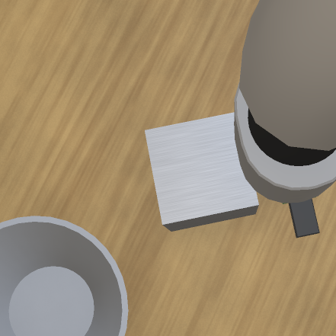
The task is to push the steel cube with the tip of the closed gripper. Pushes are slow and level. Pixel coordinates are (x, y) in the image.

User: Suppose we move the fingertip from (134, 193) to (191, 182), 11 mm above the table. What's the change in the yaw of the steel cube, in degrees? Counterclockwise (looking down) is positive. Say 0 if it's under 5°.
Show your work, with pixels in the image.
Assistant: In the image, it goes mostly right.
The center of mass is at (203, 174). Projected to the push's height, it's at (204, 178).
The push's line passes through the center of mass.
Pushing right, through the center of mass, slides it with almost no turn.
Answer: 0
